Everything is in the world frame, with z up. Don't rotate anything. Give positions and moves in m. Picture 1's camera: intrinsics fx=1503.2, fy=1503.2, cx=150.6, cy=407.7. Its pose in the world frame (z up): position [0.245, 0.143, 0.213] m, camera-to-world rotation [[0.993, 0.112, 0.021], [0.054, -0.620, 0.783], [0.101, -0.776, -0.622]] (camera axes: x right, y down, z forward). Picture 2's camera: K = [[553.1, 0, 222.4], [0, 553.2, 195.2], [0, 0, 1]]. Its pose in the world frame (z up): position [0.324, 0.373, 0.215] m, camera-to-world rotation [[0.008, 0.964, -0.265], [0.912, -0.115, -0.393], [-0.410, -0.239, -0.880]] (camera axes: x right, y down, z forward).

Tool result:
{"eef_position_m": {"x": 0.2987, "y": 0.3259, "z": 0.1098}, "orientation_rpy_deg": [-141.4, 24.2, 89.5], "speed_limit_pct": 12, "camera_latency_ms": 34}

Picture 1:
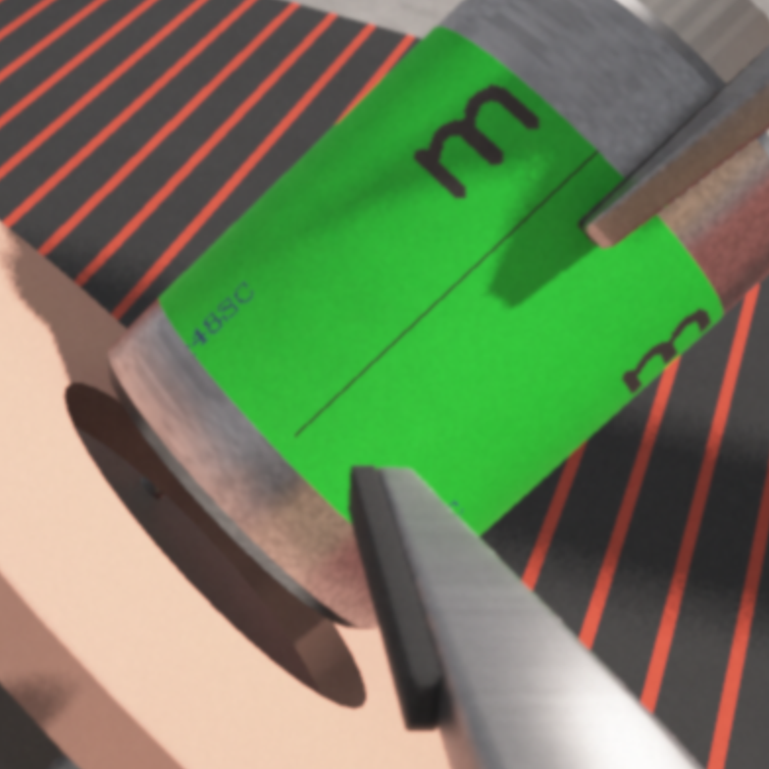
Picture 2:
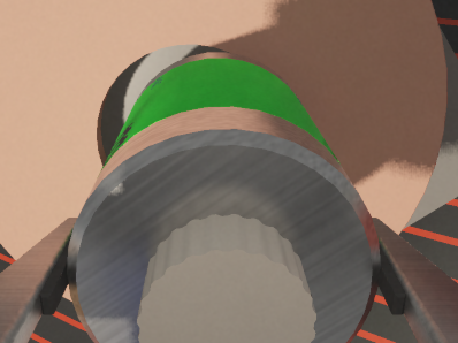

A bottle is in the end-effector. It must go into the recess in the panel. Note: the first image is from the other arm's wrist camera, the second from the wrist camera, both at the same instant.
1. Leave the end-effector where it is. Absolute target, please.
{"x": 0.2987, "y": 0.3259, "z": 0.1098}
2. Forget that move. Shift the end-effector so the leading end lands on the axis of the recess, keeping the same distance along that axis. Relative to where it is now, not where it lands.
{"x": 0.0009, "y": -0.0078, "z": 0.0028}
